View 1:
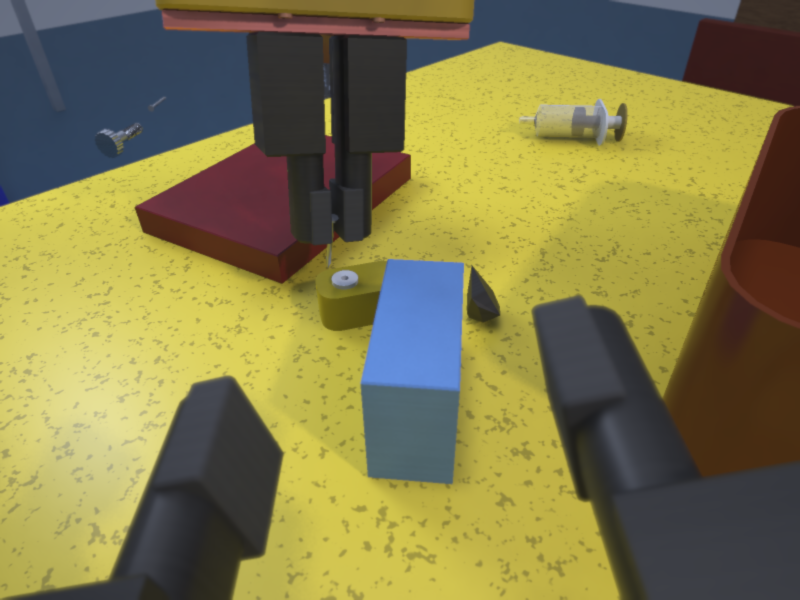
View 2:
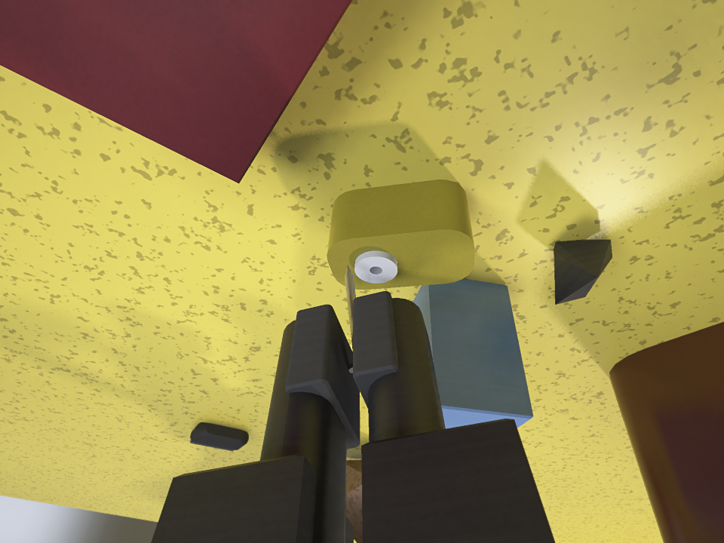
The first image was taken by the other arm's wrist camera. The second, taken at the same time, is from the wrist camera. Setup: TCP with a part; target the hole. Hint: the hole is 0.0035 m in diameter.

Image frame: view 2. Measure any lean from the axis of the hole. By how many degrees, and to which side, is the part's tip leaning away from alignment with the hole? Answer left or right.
9 degrees, left
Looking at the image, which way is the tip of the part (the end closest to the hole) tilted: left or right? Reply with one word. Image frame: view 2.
left
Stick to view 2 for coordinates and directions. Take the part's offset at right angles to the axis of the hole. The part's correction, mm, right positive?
7.6 mm
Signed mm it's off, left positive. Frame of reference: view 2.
7.6 mm
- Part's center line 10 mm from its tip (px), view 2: (351,299)
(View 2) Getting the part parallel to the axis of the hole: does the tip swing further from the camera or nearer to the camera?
Further
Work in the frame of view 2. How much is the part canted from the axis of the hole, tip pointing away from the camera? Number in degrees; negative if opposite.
-6
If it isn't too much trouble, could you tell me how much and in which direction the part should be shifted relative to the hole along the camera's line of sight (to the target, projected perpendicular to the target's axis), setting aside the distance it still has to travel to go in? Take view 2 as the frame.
4.5 mm away from the camera
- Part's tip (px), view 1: (327,268)
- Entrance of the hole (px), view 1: (344,277)
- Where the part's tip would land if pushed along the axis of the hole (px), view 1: (328,272)
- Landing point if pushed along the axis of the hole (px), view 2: (348,258)
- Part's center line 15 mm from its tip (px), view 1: (330,242)
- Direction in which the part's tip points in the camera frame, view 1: [-0.16, 0.71, 0.68]
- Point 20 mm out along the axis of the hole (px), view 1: (341,240)
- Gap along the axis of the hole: 2.5 mm
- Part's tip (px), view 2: (347,265)
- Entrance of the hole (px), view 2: (376,270)
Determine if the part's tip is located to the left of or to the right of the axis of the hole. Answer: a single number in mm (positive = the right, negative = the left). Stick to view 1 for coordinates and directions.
-7.2
